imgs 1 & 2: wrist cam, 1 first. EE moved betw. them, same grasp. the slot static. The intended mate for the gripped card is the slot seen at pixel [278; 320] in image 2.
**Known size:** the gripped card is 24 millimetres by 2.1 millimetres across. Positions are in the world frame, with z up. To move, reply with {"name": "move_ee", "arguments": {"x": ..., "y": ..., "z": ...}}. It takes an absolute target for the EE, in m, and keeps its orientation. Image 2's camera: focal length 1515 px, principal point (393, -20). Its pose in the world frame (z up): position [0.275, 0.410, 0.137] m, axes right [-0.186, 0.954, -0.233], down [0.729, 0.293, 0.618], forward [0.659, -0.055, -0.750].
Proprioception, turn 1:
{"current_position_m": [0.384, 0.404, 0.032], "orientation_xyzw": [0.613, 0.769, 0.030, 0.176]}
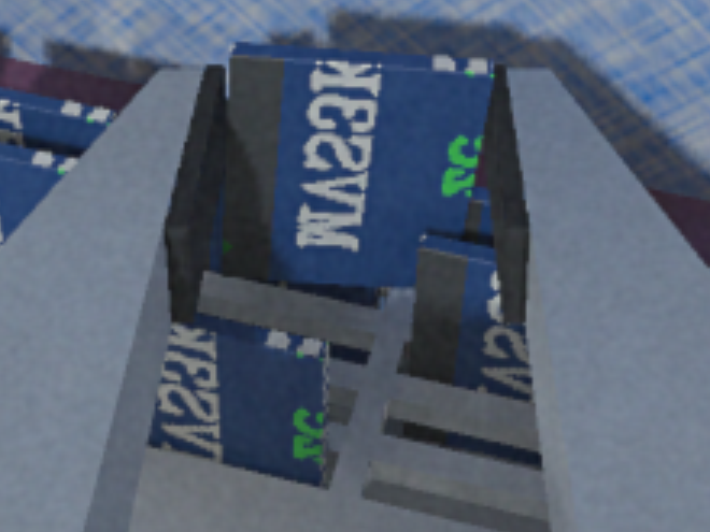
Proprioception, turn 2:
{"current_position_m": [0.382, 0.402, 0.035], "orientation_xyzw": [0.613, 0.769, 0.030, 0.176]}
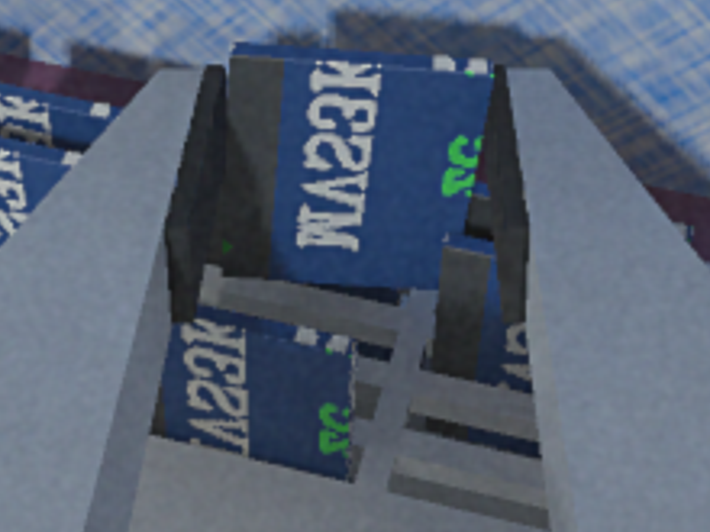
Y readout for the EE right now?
0.402 m
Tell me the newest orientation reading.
[0.613, 0.769, 0.030, 0.176]
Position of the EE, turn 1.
[0.384, 0.404, 0.032]
